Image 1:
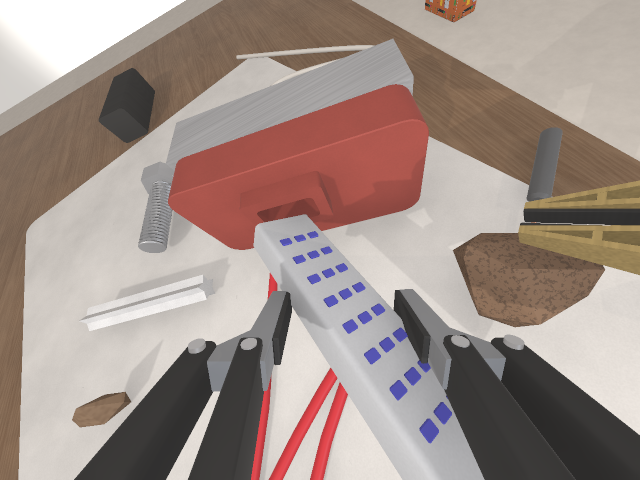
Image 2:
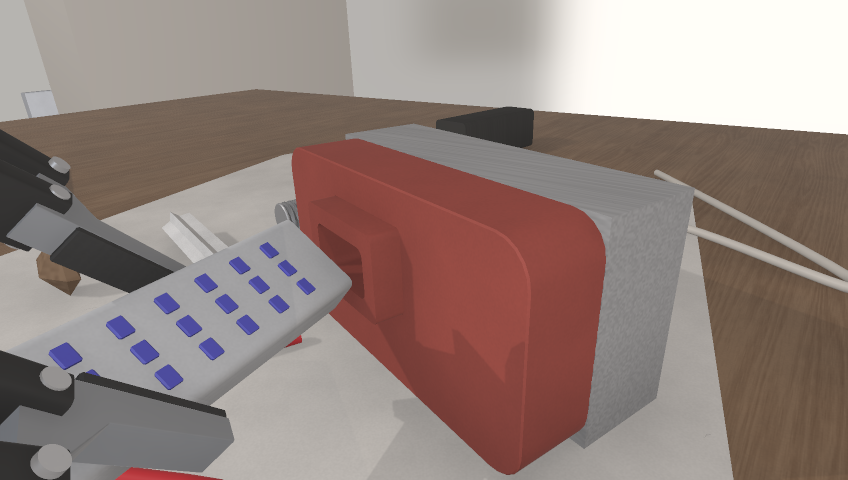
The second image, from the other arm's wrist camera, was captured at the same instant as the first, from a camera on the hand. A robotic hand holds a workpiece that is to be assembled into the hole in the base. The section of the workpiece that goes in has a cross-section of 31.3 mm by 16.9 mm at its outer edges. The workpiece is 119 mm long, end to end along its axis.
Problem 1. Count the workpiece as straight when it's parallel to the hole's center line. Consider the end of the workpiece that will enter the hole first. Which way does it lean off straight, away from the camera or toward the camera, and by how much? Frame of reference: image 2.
Away from the camera, 27°

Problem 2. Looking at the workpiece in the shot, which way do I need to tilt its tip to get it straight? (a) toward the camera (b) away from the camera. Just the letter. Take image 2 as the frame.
a

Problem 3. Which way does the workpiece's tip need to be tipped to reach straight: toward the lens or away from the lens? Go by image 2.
Toward the lens, by 27°.

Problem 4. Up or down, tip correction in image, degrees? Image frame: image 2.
Down 11°

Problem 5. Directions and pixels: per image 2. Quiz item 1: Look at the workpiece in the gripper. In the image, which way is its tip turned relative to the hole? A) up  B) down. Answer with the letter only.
A

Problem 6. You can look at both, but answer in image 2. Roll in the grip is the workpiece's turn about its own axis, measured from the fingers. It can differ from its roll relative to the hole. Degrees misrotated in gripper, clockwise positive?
+19°

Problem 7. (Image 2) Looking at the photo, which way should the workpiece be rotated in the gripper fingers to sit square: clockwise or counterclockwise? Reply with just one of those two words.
counterclockwise

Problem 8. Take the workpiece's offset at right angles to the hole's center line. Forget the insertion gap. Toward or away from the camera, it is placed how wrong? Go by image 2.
Too far away from the camera

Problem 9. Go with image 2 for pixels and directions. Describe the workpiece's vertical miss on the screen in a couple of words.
Too far up

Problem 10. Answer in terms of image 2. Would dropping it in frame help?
Yes

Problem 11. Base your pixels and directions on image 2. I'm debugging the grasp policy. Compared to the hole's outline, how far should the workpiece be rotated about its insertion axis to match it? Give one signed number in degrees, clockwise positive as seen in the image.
-37°
